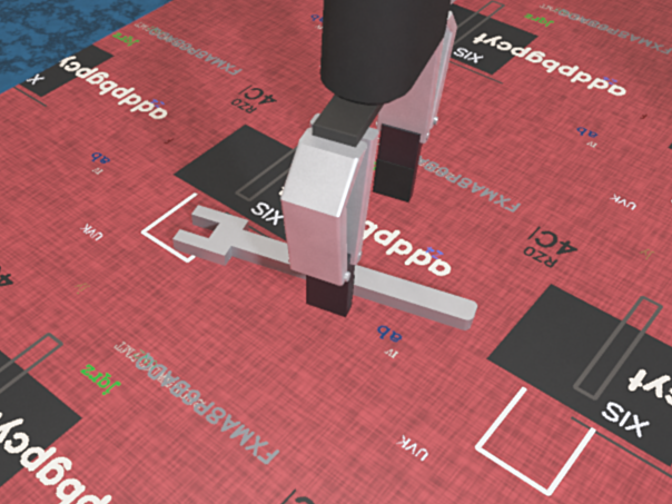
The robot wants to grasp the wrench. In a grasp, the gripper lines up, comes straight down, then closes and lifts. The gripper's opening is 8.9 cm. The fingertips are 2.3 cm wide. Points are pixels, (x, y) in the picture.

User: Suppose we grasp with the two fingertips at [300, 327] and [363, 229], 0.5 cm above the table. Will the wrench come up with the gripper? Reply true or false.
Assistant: true
